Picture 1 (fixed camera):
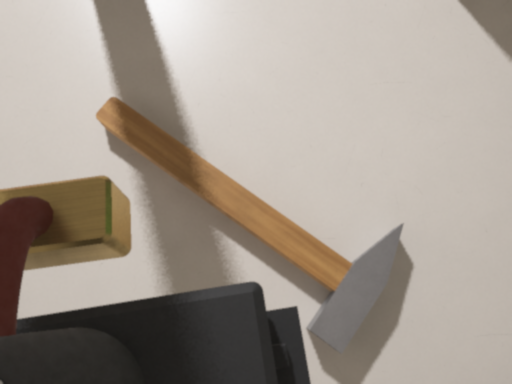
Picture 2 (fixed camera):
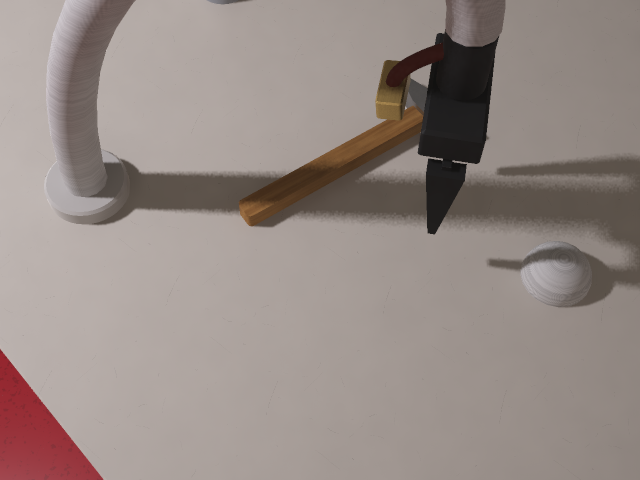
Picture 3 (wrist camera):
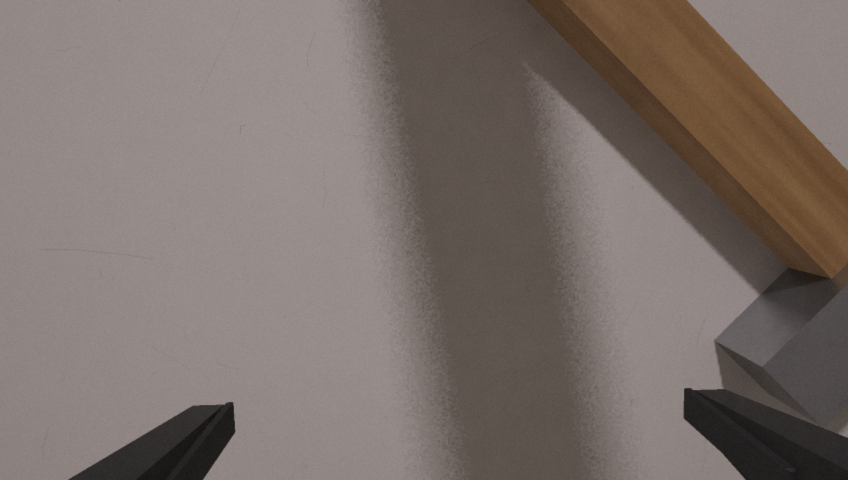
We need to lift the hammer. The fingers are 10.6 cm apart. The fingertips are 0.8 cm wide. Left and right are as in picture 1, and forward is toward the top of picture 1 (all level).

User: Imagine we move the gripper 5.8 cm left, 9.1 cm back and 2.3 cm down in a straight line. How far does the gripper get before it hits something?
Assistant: All the way
